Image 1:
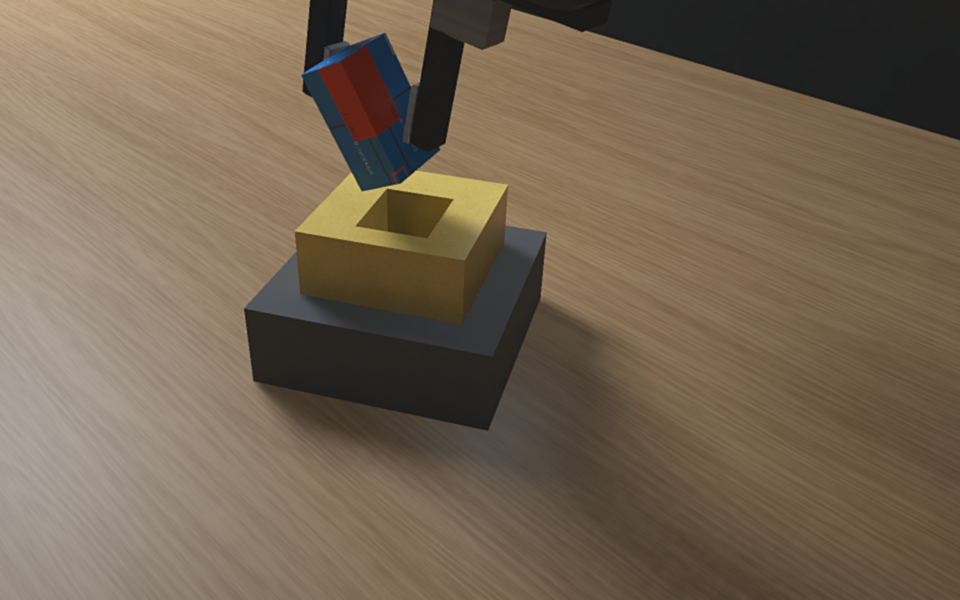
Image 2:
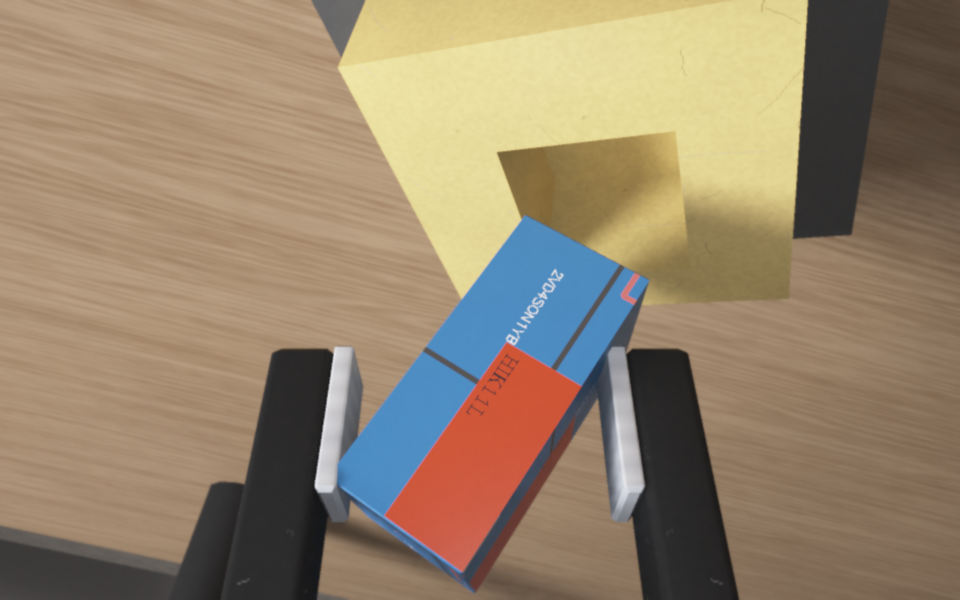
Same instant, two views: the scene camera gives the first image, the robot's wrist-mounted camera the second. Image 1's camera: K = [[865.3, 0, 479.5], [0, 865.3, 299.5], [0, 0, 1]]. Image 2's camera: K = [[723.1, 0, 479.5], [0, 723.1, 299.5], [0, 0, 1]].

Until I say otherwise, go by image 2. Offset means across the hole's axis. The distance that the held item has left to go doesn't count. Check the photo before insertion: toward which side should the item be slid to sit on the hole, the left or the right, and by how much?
The right, 1.8 mm

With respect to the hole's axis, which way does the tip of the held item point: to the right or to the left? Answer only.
right

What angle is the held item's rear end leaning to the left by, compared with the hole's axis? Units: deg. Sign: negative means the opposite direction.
26

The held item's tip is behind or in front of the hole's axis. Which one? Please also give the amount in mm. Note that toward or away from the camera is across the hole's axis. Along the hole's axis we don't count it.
in front, 0.4 mm

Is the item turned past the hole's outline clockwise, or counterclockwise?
clockwise

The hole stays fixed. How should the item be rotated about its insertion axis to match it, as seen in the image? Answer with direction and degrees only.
counterclockwise 17 degrees

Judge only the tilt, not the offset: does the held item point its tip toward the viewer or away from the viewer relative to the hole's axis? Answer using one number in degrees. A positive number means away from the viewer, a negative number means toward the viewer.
-7

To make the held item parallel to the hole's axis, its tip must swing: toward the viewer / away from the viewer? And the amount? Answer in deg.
away, 7 deg
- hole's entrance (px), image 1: (406, 212)
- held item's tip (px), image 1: (401, 171)
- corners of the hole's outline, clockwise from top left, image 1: (386, 188), (454, 199), (427, 238), (354, 226)
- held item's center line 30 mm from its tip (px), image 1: (356, 79)
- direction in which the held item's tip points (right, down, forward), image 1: [0.40, 0.82, 0.40]
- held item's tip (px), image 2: (580, 288)
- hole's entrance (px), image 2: (600, 214)
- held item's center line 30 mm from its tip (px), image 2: (448, 481)
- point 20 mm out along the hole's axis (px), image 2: (590, 334)
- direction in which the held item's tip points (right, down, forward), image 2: [0.56, -0.75, 0.35]
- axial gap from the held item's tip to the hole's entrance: 13.3 mm
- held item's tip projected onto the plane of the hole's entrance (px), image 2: (587, 212)
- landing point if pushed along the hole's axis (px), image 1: (401, 210)

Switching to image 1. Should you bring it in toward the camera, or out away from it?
In toward the camera
